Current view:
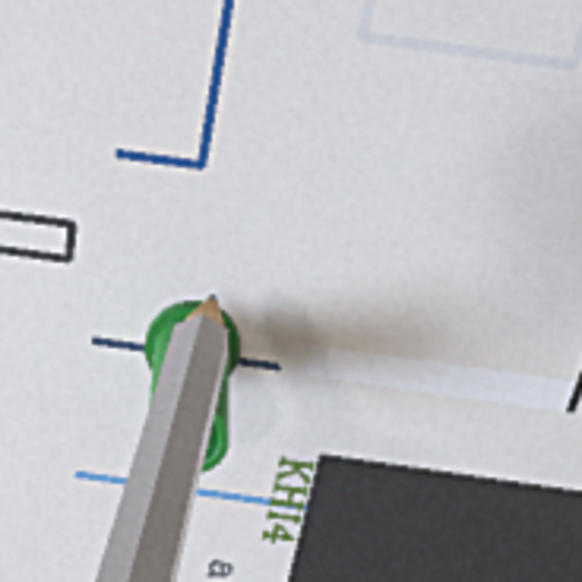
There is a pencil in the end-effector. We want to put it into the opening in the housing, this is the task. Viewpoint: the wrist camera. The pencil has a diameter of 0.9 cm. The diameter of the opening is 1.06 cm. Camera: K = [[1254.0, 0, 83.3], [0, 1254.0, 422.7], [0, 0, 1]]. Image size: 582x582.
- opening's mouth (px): [187, 440]
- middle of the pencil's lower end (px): [213, 296]
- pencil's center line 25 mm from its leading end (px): [192, 373]
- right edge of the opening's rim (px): [218, 441]
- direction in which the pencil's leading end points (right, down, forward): [0.20, -0.52, 0.83]
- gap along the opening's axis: 2 mm
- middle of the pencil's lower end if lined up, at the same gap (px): [187, 447]
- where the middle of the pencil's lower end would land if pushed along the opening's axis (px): [213, 290]
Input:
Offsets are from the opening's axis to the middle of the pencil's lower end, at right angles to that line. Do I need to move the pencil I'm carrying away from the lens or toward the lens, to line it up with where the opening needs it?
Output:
I need to move it away from the lens.
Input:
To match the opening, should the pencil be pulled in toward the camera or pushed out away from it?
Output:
Pushed out
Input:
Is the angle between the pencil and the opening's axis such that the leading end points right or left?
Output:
right
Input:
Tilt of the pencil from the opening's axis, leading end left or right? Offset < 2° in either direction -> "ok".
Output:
right
